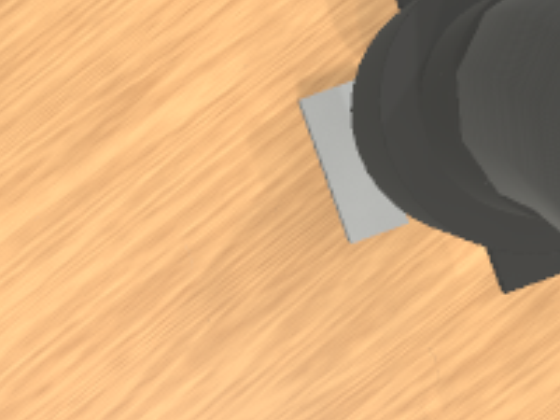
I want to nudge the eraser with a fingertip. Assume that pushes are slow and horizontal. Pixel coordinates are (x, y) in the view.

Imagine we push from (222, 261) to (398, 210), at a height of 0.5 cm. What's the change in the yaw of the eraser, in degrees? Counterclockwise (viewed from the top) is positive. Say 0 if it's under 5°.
44
